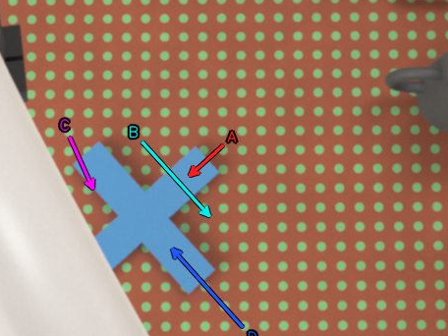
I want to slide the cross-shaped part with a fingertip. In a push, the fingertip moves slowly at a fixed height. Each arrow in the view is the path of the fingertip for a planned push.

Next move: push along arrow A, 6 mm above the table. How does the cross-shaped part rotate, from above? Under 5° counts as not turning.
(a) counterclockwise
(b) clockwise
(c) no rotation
c
